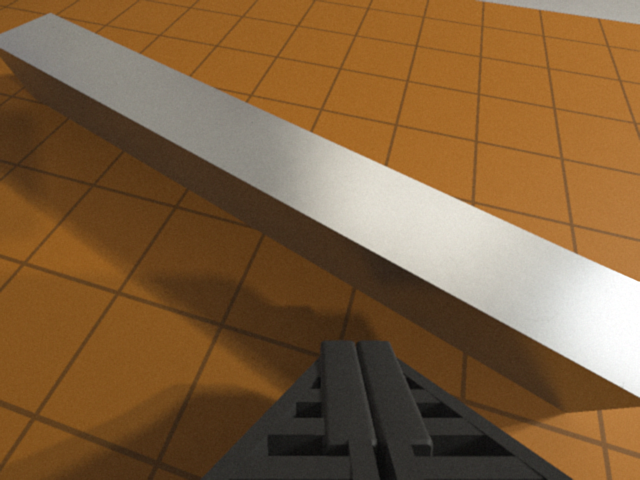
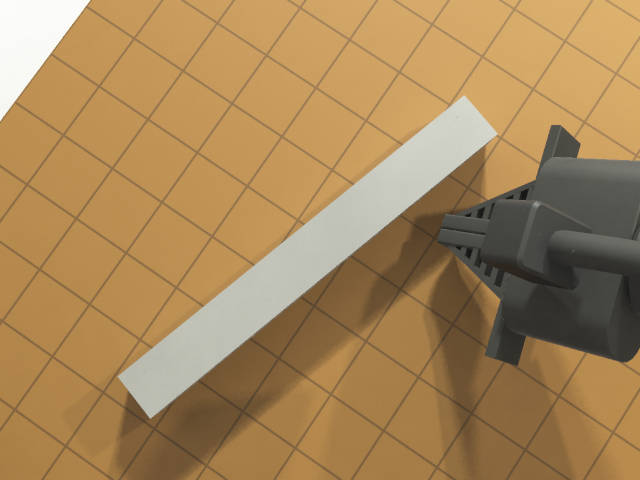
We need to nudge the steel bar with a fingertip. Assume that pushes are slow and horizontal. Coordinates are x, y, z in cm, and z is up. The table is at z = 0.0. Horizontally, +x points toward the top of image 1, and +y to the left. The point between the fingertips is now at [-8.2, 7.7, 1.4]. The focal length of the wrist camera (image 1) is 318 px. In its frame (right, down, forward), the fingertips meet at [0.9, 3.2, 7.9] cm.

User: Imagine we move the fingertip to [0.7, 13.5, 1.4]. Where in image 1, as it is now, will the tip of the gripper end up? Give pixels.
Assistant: [192, 127]

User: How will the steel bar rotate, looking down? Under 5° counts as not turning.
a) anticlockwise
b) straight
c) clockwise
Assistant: b

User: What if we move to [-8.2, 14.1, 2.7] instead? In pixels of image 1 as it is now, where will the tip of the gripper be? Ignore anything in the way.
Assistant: [53, 358]

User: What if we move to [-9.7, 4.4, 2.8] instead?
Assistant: [539, 442]

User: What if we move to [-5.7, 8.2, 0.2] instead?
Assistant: [329, 292]

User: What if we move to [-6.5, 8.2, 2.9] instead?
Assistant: [334, 280]

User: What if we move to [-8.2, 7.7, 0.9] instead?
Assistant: [352, 373]
